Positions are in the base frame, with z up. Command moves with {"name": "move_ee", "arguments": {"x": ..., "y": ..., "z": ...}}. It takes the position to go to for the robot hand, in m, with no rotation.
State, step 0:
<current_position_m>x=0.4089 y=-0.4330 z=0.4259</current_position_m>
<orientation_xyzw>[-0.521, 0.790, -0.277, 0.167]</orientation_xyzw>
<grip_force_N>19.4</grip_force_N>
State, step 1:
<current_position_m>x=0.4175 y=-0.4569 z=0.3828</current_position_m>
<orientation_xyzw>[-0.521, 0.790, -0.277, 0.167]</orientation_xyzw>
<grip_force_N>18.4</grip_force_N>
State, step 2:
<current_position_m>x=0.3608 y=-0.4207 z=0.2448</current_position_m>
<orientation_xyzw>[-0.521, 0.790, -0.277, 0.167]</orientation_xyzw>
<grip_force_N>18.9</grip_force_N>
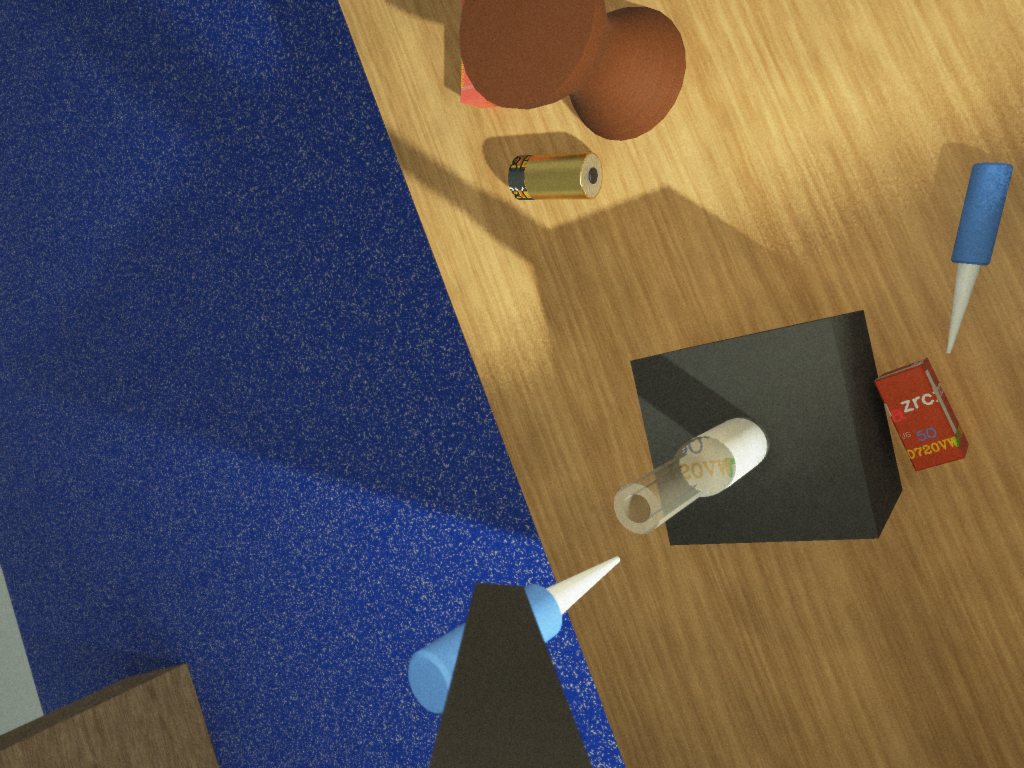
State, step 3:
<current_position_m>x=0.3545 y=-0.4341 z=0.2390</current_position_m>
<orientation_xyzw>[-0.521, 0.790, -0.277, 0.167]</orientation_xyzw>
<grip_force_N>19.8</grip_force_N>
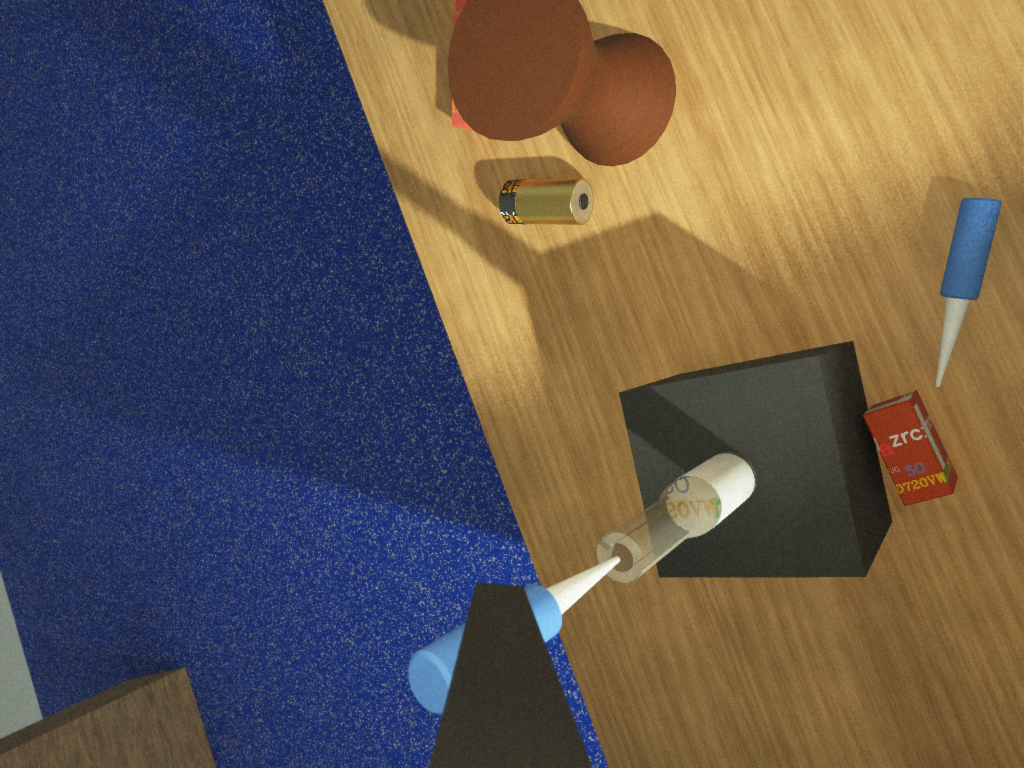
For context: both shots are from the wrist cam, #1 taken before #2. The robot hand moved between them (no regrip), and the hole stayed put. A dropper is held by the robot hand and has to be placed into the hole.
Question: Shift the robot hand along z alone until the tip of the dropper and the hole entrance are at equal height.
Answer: {"name": "move_ee", "arguments": {"x": 0.3545, "y": -0.4341, "z": 0.2376}}
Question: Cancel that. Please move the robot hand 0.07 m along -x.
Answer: {"name": "move_ee", "arguments": {"x": 0.2845, "y": -0.4341, "z": 0.2390}}
